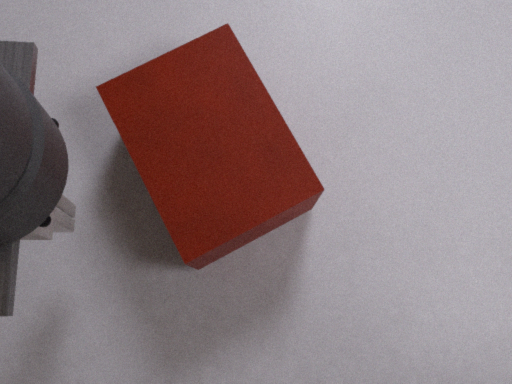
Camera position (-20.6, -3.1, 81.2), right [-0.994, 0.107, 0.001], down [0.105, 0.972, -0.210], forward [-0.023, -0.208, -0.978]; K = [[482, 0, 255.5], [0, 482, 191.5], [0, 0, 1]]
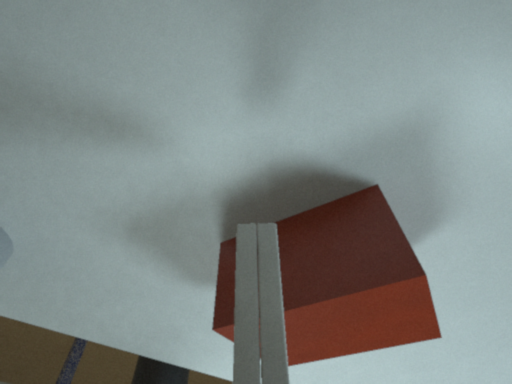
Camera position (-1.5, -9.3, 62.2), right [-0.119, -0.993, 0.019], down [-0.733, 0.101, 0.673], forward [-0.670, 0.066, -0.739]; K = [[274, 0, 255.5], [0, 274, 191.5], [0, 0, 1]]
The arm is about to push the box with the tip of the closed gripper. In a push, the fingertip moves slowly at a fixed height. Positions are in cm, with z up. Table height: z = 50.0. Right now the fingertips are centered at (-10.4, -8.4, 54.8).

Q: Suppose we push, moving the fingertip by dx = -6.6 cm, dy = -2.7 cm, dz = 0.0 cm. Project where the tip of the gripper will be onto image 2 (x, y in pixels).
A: (316, 300)

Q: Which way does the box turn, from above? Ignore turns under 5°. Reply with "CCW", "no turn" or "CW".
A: no turn
